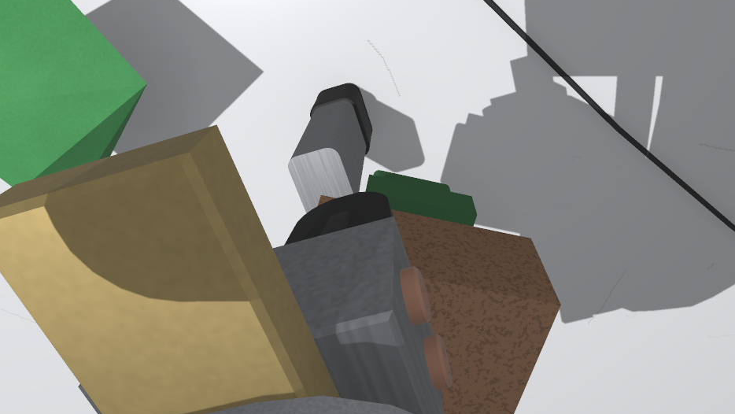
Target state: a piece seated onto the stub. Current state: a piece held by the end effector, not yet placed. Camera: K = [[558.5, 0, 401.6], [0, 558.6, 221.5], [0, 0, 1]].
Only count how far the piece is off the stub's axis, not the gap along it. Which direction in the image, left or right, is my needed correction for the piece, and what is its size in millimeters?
Left, 26 mm
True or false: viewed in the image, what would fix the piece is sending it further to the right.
False
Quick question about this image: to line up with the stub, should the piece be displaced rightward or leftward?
It should be displaced leftward.
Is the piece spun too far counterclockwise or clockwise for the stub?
Clockwise
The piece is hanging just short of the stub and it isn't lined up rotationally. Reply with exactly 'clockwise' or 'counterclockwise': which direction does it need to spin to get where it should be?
counterclockwise
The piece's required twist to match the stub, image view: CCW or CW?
CCW
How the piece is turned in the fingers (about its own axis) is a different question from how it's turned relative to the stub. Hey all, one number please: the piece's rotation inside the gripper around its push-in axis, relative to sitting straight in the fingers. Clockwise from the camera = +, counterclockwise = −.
29°
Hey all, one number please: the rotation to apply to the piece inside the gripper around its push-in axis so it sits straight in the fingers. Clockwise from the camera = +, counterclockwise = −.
-29°
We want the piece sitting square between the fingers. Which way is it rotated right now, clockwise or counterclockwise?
Right now it's rotated clockwise, by 29°.
